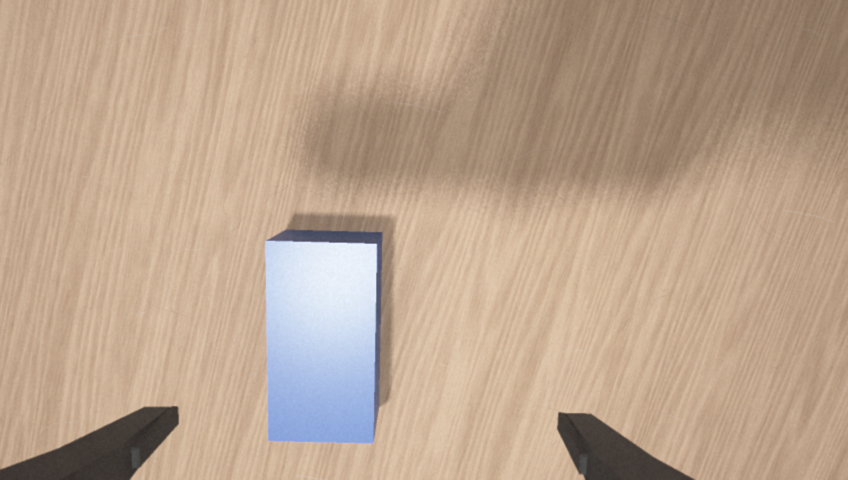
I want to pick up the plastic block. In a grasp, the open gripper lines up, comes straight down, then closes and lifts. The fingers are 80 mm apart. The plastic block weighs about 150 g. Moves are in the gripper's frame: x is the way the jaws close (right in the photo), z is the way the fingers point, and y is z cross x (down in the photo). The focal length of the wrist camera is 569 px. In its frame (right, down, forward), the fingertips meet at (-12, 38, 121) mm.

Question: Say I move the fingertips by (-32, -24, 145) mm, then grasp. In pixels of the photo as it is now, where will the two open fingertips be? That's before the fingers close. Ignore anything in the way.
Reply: (239, 218) and (414, 221)

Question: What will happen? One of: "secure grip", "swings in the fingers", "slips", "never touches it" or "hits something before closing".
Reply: never touches it

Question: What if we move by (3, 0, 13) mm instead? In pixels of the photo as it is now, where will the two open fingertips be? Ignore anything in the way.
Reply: (217, 389) and (557, 394)

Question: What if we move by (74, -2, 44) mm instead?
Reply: (499, 344) and (775, 348)

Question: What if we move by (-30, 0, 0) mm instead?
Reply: (38, 412) and (418, 418)

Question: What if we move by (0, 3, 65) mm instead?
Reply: (264, 333) and (509, 337)
